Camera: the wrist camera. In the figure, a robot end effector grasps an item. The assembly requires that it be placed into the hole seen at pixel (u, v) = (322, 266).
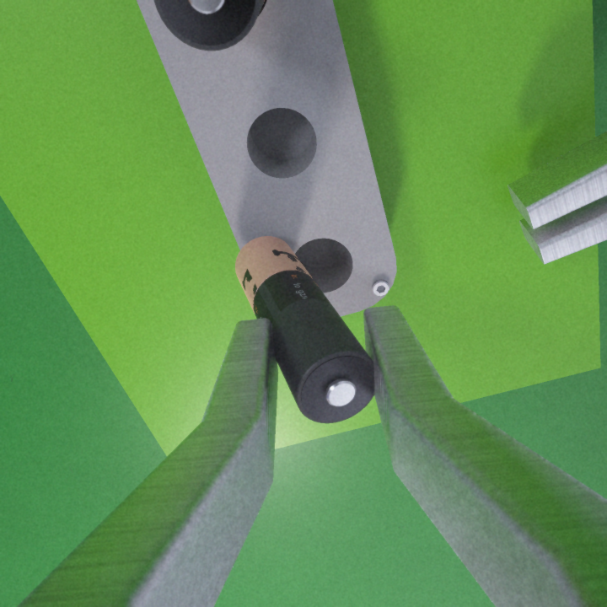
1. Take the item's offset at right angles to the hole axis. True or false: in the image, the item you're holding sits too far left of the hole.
True
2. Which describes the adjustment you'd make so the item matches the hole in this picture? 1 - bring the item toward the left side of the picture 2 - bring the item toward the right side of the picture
2
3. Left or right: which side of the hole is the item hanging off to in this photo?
left
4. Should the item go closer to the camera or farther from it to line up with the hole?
Farther
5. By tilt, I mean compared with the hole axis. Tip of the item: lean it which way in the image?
Right
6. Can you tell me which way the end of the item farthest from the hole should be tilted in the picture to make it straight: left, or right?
Left
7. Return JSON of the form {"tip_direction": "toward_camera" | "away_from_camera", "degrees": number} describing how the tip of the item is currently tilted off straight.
{"tip_direction": "away_from_camera", "degrees": 1.7}
